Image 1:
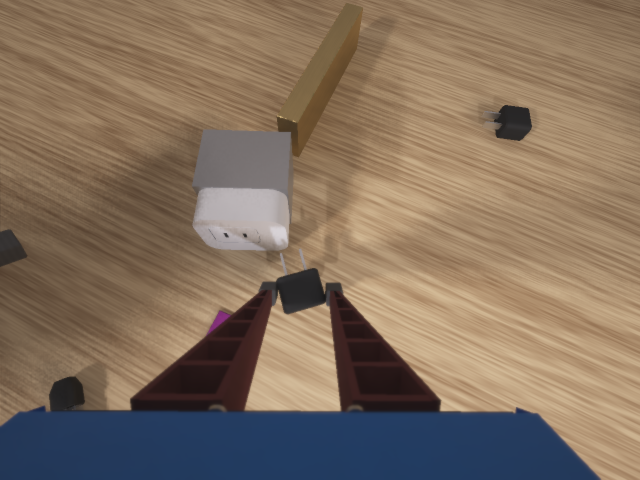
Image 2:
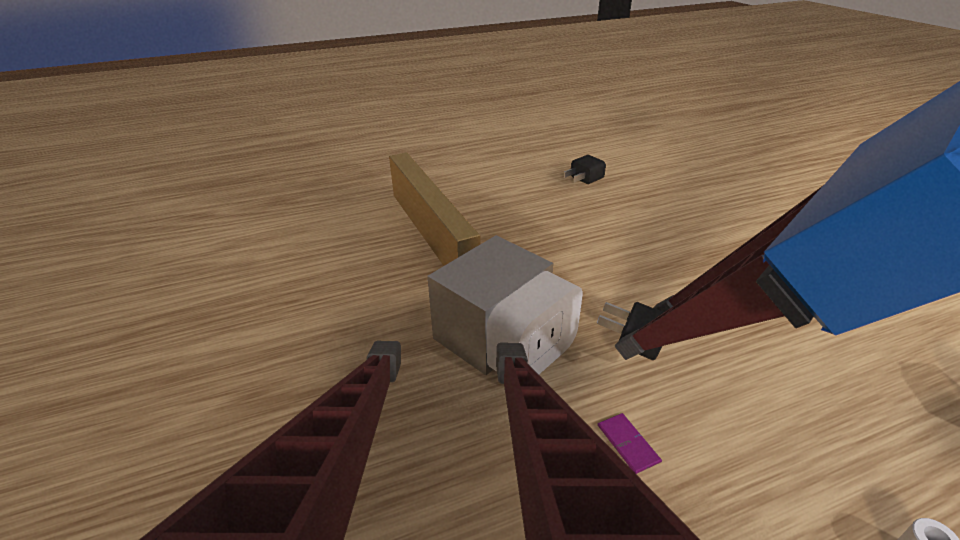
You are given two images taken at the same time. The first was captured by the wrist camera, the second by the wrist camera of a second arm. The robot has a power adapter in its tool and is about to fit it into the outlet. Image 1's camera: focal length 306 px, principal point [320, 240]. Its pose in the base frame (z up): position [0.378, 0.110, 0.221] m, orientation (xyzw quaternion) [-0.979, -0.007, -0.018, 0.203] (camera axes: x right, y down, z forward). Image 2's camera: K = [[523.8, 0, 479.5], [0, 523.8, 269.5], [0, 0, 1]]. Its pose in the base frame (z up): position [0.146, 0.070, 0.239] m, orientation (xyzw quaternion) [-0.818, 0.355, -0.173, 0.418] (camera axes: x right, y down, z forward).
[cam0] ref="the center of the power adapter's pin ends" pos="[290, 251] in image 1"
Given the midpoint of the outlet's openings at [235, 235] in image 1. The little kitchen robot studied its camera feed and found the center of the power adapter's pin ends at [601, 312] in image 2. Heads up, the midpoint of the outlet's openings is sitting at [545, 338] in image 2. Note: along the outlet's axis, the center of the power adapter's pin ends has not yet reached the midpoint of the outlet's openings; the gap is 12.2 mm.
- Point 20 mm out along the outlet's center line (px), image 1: [232, 263]

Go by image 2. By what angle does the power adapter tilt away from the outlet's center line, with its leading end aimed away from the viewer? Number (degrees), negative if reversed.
-18

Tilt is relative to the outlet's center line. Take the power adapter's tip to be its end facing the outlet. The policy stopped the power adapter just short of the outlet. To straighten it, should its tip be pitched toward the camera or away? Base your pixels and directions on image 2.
Its tip should be pitched away from the camera.
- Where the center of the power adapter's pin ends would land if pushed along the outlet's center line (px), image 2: [583, 303]

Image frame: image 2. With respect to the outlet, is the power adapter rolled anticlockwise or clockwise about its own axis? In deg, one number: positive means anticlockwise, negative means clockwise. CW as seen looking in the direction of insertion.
0
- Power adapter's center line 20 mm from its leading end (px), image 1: [298, 281]

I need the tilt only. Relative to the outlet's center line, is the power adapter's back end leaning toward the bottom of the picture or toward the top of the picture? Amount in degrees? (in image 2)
6 degrees up

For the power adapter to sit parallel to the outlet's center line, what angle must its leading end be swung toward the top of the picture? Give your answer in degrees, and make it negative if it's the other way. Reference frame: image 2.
6
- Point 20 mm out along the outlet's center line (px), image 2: [574, 355]

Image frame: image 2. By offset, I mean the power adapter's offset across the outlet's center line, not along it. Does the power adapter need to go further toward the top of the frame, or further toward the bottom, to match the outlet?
Further toward the bottom

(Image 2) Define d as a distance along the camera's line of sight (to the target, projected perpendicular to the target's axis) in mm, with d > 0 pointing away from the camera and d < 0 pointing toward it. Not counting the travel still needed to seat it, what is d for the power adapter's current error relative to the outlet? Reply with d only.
24.4

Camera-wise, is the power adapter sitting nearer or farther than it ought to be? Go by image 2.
farther
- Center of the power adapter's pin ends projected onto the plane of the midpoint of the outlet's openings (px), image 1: [291, 235]
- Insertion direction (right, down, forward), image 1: [0.01, -0.92, 0.40]
